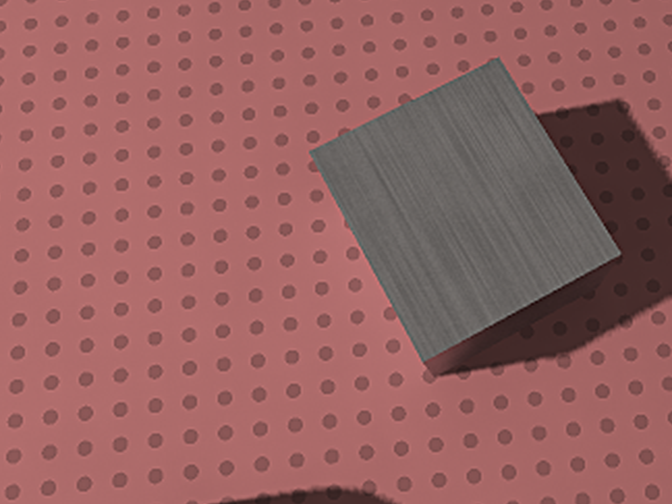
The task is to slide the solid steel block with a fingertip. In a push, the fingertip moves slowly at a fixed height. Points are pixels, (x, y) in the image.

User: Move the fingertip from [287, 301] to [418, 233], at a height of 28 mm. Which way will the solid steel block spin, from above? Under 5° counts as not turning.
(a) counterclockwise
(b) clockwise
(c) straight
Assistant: c
